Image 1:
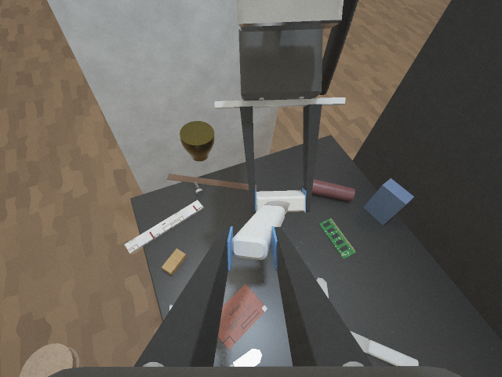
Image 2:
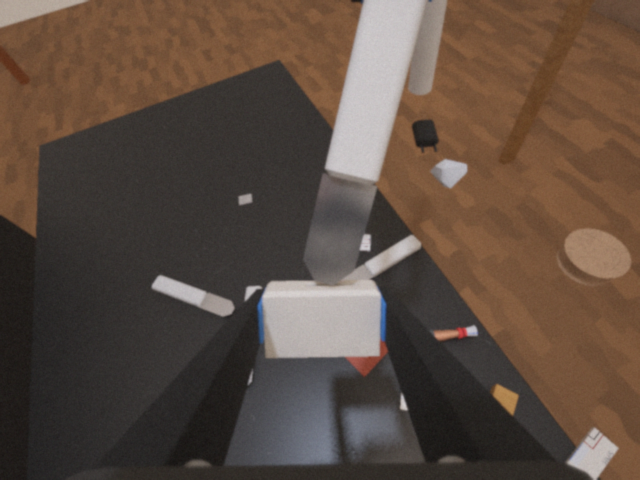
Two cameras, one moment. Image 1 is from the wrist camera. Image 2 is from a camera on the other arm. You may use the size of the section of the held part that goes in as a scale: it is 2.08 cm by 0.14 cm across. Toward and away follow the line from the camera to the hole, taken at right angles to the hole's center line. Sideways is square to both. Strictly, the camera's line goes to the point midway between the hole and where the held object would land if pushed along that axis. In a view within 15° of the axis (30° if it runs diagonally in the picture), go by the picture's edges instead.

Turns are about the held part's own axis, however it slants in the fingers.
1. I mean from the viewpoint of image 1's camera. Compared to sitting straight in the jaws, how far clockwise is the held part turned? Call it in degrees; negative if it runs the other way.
+1
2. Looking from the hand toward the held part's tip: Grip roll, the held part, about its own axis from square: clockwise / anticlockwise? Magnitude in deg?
Clockwise, 1 degree
